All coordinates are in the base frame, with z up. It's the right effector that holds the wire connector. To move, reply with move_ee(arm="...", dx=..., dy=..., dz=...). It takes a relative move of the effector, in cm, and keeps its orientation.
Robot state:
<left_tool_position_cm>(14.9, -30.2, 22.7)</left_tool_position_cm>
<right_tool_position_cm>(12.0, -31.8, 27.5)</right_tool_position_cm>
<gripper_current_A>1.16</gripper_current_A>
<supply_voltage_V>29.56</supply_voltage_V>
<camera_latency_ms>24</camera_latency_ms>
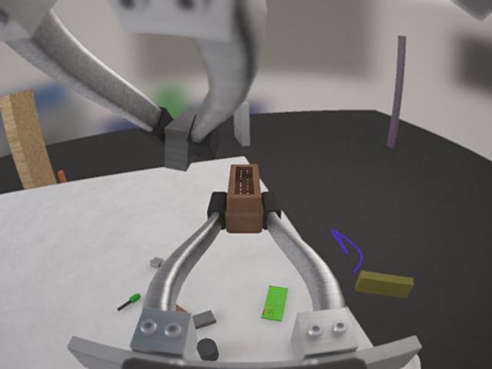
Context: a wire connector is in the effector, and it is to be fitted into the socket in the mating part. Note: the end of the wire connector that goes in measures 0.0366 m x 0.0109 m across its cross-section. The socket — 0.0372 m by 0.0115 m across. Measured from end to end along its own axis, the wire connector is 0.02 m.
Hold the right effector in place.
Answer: move_ee(arm="right", dx=0.0, dy=0.0, dz=0.0)
